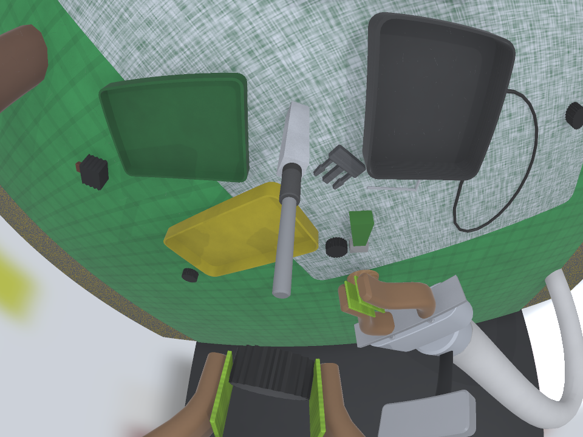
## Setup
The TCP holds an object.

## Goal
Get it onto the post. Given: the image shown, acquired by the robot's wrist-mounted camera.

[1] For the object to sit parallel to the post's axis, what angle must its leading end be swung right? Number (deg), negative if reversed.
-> -7
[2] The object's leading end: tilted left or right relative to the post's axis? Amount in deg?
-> right, 7 degrees
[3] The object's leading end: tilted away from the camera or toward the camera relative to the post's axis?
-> away
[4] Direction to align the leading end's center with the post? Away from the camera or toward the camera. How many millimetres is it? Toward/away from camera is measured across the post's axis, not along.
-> toward, 1.7 mm
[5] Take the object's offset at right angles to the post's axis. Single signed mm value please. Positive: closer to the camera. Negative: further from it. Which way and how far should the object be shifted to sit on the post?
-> 1.7
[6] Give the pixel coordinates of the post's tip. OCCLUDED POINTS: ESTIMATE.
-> x=281, y=295
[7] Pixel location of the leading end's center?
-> x=275, y=358
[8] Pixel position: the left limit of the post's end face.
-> x=273, y=294
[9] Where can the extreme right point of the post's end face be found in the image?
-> x=288, y=296
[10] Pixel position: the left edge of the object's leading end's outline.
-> x=240, y=349
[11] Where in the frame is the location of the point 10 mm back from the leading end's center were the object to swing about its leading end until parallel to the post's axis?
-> x=273, y=384
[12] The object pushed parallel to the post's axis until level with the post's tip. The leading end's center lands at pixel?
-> x=281, y=297
